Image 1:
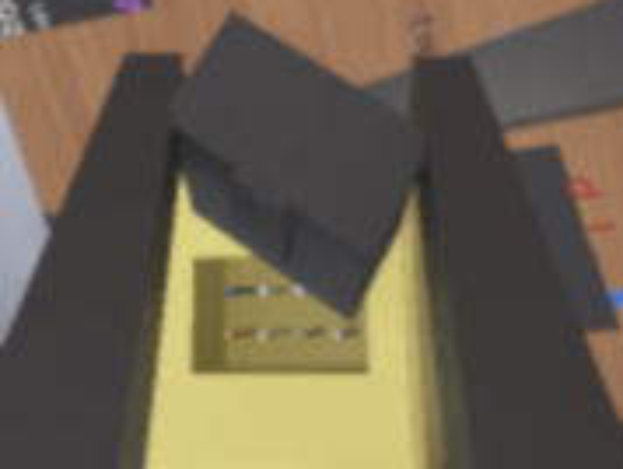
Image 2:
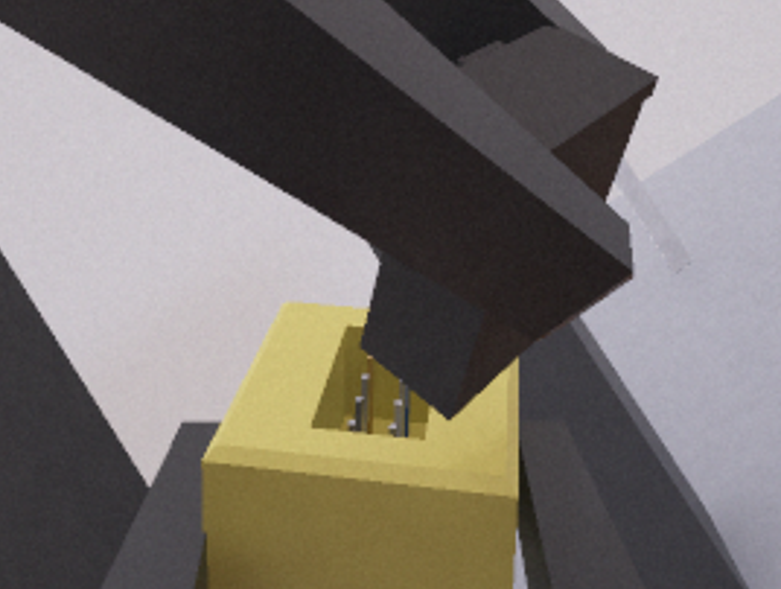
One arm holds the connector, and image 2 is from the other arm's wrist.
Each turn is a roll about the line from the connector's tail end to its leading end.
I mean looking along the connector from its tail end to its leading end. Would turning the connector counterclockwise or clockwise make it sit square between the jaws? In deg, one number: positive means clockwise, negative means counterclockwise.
-31.0
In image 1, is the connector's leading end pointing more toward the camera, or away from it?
away
